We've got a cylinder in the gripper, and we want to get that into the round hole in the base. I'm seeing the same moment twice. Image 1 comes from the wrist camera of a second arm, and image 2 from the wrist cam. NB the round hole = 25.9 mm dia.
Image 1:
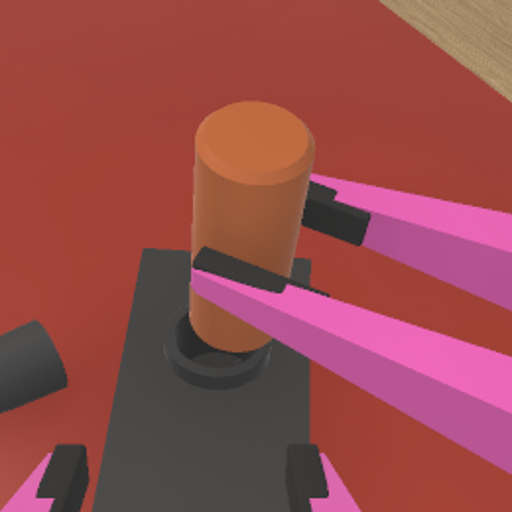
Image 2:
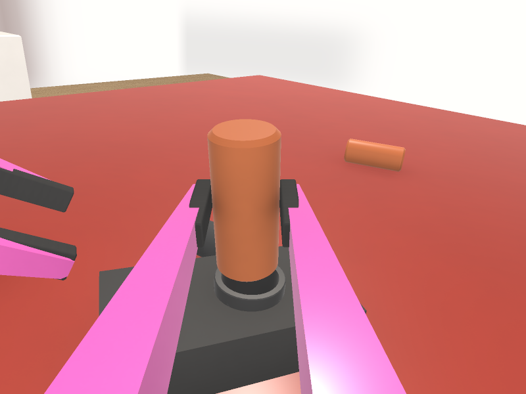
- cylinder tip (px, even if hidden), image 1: [234, 319]
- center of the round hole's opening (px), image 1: [217, 335]
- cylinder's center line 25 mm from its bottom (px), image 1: [242, 254]
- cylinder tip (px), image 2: [247, 264]
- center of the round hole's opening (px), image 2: [250, 275]
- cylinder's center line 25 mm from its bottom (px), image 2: [246, 213]
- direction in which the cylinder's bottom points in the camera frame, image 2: [0.00, 0.87, 0.49]
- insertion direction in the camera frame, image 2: [-0.08, 0.90, 0.42]
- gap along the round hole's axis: 10.3 mm
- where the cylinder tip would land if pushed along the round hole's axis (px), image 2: [246, 283]
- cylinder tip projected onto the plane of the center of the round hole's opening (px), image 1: [233, 344]
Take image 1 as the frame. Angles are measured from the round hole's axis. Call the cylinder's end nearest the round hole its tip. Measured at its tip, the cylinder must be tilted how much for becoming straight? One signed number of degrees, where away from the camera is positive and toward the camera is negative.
-6°
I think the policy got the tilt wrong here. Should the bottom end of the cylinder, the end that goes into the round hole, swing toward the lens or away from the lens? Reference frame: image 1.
toward
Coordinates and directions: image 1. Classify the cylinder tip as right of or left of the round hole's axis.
right
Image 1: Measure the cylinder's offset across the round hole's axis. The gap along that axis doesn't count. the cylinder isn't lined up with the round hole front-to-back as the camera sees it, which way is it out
forward, toward the camera
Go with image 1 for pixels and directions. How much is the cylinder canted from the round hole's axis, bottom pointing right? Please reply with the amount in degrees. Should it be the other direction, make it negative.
-2
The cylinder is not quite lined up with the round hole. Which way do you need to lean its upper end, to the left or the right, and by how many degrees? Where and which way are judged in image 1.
To the left, 2°
